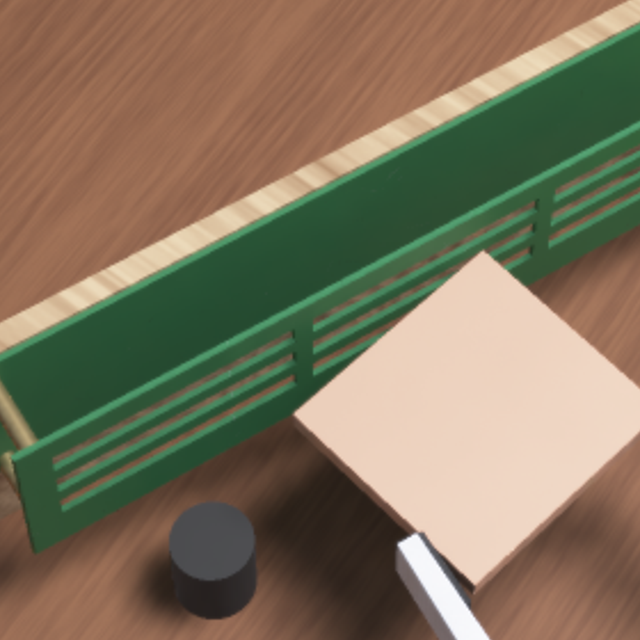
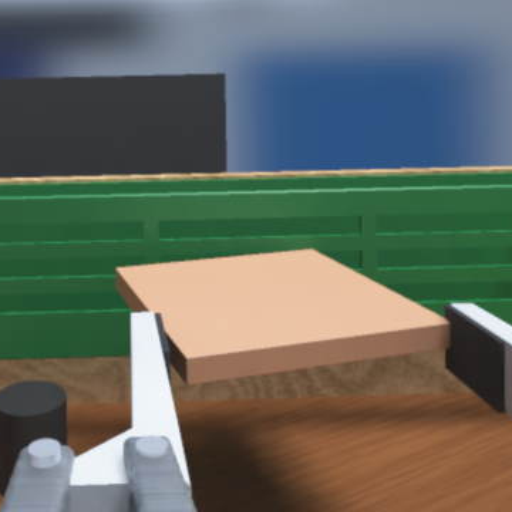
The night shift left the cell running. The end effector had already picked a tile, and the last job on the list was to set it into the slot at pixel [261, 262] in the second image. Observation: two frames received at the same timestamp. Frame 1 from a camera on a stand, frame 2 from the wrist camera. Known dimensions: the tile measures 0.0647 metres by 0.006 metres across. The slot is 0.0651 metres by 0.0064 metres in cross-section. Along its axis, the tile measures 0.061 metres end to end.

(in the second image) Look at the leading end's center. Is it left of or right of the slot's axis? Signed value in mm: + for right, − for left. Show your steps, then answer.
Leading end at (217, 267), slot at (261, 262)
Gap along the axis ≈ 7.3 mm
Pushed straight in, it lands at (213, 260)
Its miss has a component of 47.7 px left
Scale that way ≈ 3.11 px/mm
Offset = 47.7 / 3.11 = 15.3 mm
=> -15.3
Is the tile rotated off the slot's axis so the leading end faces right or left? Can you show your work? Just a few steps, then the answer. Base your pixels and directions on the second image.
Leading end at (217, 267)
50 mm back along its center line: (300, 332)
If it were straight, that would be at (255, 331)
The difference has a component of 46.8 px right
At about 4.26 px/mm, that's 46.8 / 4.26 = 11.0 mm
Its back end leans asin(11.0 / 50) = 13° that way, so its leading end points left
=> left
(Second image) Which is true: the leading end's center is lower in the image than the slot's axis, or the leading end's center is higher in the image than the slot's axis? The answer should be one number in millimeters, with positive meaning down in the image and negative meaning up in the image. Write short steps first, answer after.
Leading end at (217, 267), slot at (261, 262)
Gap along the axis ≈ 7.3 mm
Pushed straight in, it lands at (213, 260)
Its miss has a component of 2.1 px up in the image
Scale that way ≈ 3.11 px/mm
Offset = 2.1 / 3.11 = 0.7 mm
=> -0.7
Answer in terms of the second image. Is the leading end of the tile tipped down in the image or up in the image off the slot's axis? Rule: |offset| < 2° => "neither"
neither
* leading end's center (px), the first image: (389, 335)
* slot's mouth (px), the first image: (426, 287)
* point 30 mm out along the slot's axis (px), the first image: (492, 379)
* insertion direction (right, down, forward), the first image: [-0.54, -0.72, 0.43]
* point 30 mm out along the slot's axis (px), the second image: (287, 294)
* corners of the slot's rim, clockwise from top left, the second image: (159, 255), (361, 250), (362, 269), (159, 275)
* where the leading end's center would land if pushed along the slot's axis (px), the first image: (373, 313)
